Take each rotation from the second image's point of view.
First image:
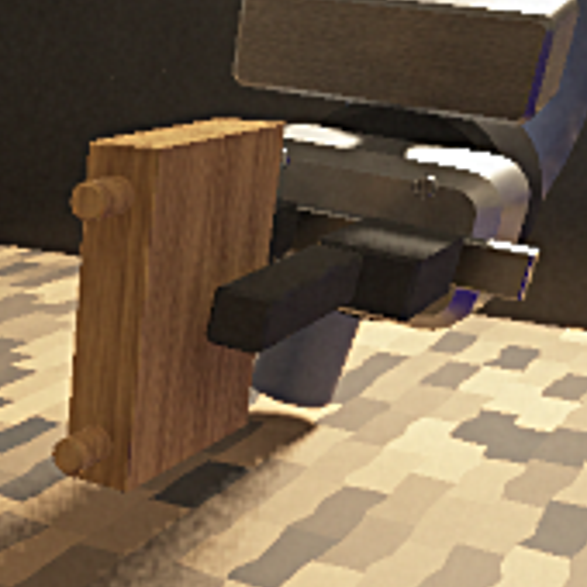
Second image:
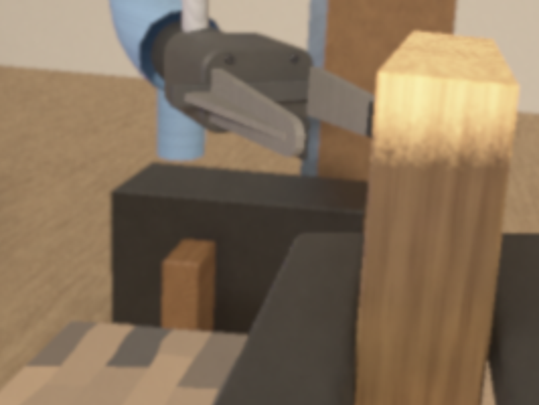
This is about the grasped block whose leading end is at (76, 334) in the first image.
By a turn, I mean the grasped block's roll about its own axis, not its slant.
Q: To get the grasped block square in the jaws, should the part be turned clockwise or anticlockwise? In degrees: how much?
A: 5 deg anticlockwise

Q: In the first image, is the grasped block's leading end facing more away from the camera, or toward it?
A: Toward

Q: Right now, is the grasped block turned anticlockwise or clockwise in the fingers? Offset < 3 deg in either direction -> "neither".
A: Clockwise

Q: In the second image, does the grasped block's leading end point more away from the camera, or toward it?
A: Away
